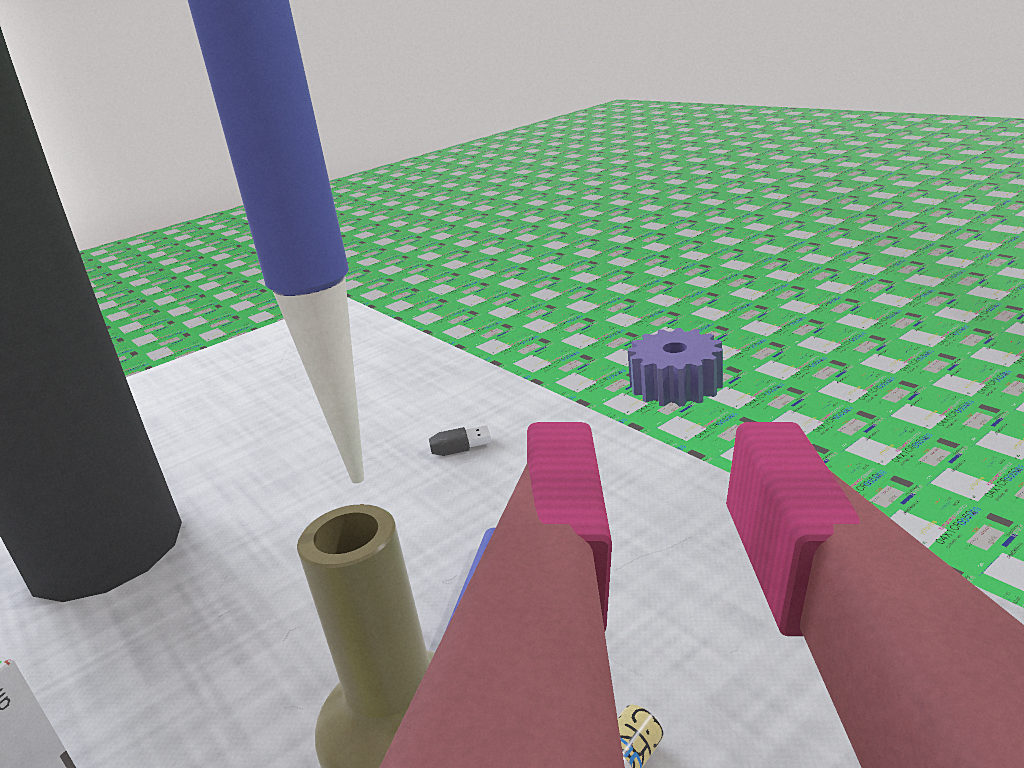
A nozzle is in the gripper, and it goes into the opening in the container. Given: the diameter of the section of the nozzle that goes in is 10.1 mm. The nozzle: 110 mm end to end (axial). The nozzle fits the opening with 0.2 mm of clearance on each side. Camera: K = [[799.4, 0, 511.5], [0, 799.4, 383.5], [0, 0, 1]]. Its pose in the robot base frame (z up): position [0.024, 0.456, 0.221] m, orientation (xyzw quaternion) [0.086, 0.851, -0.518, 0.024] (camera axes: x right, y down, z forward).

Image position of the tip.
(358, 480)
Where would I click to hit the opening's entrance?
(345, 532)
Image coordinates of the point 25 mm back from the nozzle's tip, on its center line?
(321, 333)
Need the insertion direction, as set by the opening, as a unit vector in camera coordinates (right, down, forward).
[0.13, 0.88, 0.46]
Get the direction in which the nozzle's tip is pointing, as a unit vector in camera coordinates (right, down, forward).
[0.12, 0.89, 0.44]
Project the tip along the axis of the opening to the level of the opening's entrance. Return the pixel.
(369, 524)
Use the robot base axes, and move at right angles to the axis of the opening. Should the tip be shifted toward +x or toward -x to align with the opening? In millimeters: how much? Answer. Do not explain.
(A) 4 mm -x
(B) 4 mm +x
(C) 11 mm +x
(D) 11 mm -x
B
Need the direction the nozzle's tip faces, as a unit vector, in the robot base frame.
[0.01, 0.03, -1.00]
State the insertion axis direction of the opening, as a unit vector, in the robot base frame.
[0.00, 0.00, -1.00]
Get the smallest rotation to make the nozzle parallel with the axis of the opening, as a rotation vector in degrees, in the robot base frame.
[-1, 1, 0]
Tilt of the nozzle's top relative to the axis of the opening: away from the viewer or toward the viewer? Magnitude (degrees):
1 degree away
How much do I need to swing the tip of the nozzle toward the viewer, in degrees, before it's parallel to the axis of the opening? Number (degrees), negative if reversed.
-1
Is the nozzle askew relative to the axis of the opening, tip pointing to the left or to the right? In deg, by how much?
1 degree left
